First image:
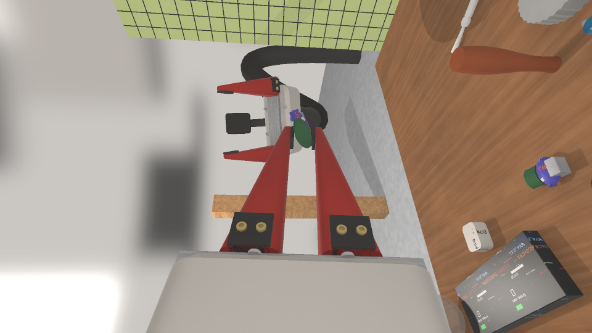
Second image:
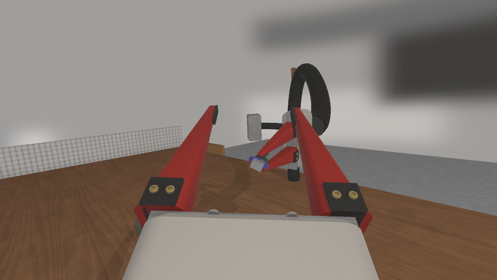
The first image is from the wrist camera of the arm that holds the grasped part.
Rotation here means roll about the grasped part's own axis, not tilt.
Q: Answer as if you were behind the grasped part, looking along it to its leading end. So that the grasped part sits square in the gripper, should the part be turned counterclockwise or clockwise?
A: Clockwise

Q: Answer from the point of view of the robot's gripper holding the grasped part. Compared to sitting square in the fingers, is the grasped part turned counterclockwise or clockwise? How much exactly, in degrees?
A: 24.6° counterclockwise

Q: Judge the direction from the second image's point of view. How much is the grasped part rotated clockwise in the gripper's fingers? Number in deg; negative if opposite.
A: 24.6

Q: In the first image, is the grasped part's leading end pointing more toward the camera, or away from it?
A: Away

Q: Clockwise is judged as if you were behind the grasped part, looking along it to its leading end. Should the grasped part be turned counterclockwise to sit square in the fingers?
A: No
